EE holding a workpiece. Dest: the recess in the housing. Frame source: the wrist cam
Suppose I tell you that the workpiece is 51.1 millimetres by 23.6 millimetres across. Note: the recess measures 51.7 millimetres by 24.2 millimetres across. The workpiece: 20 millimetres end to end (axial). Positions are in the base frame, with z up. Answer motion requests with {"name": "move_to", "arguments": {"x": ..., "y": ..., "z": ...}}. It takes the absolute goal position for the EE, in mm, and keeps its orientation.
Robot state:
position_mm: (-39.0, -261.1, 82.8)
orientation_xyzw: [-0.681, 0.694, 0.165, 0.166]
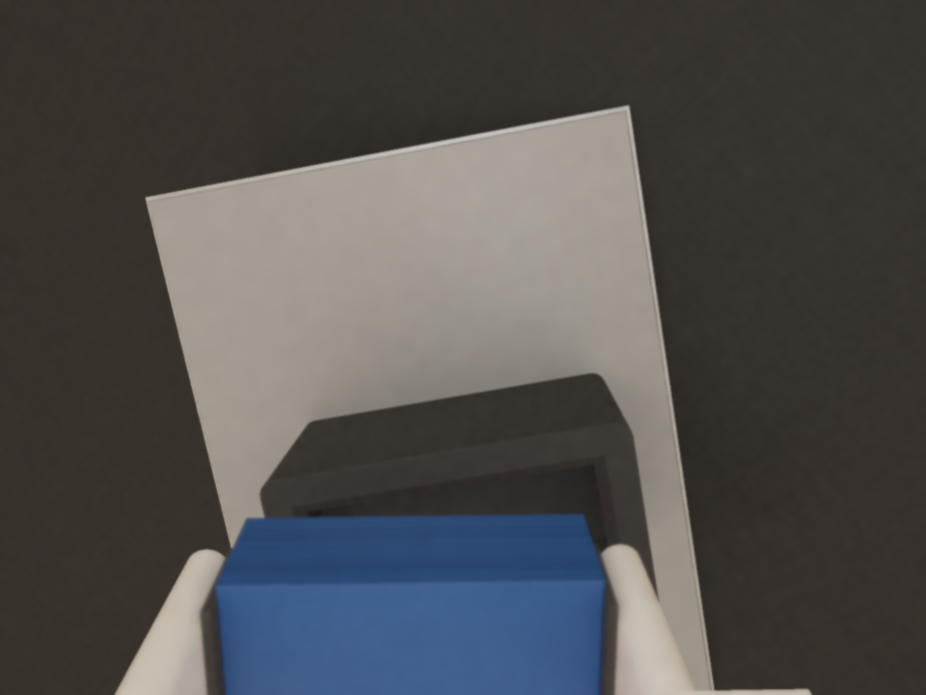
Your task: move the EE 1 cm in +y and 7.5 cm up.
{"name": "move_to", "arguments": {"x": -39.0, "y": -251.1, "z": 157.8}}
